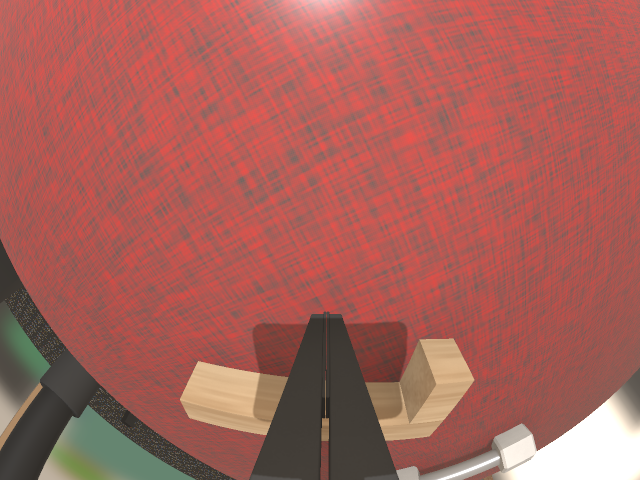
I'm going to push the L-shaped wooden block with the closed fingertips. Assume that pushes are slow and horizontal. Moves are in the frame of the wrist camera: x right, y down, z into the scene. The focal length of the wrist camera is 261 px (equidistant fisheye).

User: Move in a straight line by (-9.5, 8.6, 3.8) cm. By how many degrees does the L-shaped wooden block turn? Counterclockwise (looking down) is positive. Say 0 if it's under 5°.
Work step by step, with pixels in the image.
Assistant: The push goes from (326, 324) to (196, 406).
In the image, it goes mostly left.
The center of mass is at (336, 406). Projected to the push's height, it's at (336, 398).
The push's line passes above the center of mass.
Pushing left, above the center of mass, turns it counterclockwise.
Answer: 23
